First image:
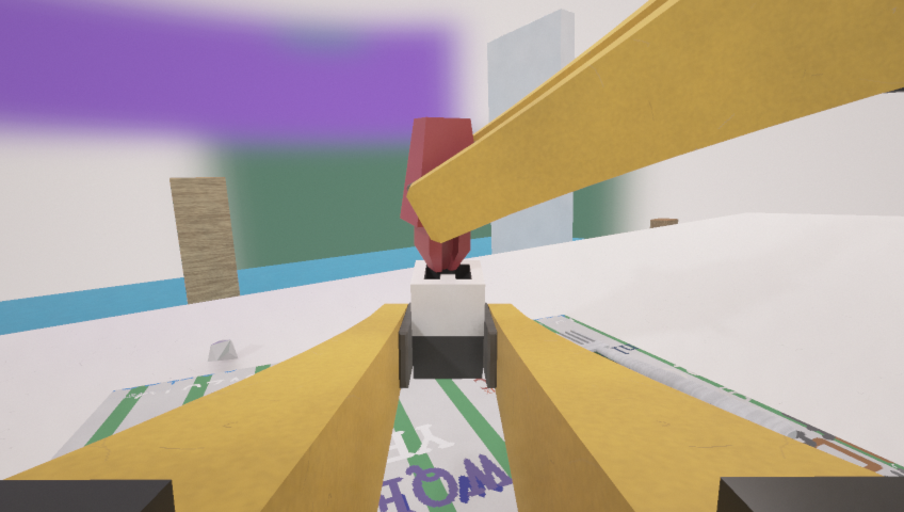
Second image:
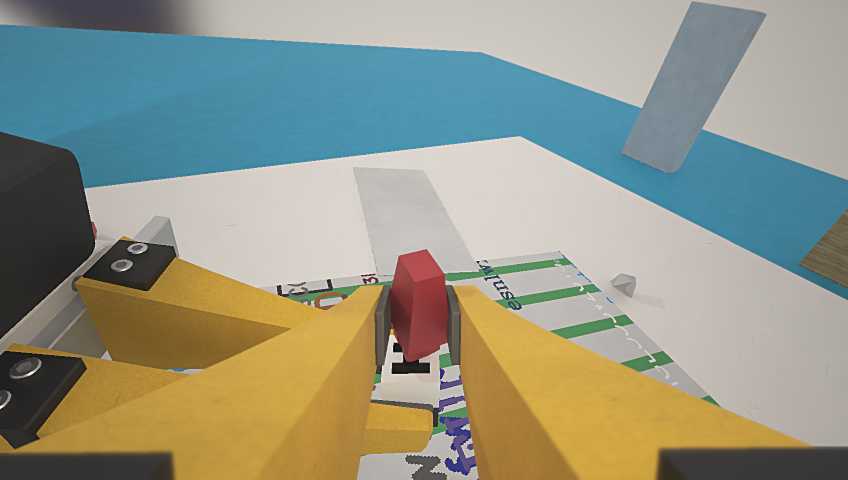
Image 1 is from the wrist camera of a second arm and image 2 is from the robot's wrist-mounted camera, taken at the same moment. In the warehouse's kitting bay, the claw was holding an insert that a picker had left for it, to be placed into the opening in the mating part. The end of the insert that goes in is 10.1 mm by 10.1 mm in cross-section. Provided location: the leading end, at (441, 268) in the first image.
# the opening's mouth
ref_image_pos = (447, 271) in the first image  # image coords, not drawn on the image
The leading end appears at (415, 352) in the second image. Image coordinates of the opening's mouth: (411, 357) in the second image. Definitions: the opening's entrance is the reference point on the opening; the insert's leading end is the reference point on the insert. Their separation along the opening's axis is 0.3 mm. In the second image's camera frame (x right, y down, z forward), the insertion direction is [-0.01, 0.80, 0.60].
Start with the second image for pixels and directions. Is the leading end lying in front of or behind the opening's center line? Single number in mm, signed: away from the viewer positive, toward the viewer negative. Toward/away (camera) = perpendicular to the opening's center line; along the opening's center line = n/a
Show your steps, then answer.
The second image: leading end at (415, 352), opening at (411, 357)
The first image: leading end at (441, 268), opening at (447, 271)
Let g be the gap along the axis, d the offset away from the second image's camera, and s the offset to the right in the second image
s ≈ 1.3 mm
In the second image it looks 1.4 mm out along the axis: 0.59 g + 0.81 d - 0.01 s = 1.4
In the first image it looks 0.7 mm out along the axis: 0.94 g - 0.01 d + 0.34 s = 0.7
Solving: g = 0.3 mm, d = 1.5 mm
=> 1.5
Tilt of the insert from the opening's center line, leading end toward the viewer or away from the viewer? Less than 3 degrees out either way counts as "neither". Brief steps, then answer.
Leading end at (415, 352)
30 mm back along its center line: (420, 276)
If it were straight, that would be at (415, 275)
The difference has a component of 0.4 px toward the viewer
At about 2.75 px/mm, that's 0.4 / 2.75 = 0.1 mm
Its rear end leans asin(0.1 / 30) = 0° that way
=> neither
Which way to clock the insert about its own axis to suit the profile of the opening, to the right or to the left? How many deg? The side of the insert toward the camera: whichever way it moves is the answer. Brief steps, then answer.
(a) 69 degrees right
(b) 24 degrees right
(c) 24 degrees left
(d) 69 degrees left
Across its leading end, its midline runs from (407, 355) to (423, 349)
Matched to the opening, that would run from (406, 352) to (424, 352)
So it's rolled about 24° to the right
=> c
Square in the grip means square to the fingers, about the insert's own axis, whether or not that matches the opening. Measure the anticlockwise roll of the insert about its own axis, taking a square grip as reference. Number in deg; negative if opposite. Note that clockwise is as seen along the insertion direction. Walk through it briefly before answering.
Across its leading end, its midline runs from (407, 355) to (423, 349)
Square in the fingers, that would run from (406, 352) to (424, 352)
So it's rolled about 24° anticlockwise
=> 24
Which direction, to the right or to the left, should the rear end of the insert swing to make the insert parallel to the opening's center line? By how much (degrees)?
2 degrees left
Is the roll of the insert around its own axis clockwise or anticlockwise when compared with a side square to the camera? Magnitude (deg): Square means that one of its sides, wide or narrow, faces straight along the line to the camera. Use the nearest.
26 degrees anticlockwise
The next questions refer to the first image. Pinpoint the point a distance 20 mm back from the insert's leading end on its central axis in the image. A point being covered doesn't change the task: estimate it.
(441, 182)
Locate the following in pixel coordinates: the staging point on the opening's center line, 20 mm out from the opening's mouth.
(448, 185)
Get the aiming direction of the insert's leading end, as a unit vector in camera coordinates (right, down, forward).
[-0.01, 0.96, 0.27]
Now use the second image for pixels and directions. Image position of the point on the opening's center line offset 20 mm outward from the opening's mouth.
(410, 309)
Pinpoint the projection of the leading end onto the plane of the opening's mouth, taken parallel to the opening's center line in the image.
(415, 353)
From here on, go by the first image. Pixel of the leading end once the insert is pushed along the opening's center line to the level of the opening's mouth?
(441, 269)
